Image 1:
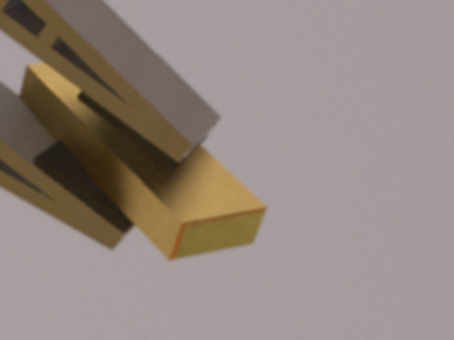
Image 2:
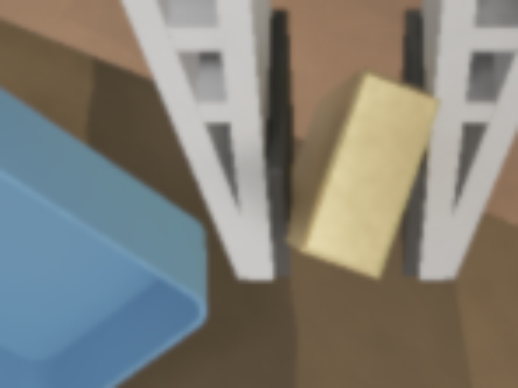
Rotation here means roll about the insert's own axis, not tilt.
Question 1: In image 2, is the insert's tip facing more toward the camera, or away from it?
away

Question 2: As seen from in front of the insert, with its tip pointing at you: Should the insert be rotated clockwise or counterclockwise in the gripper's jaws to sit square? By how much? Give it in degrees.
19 degrees clockwise
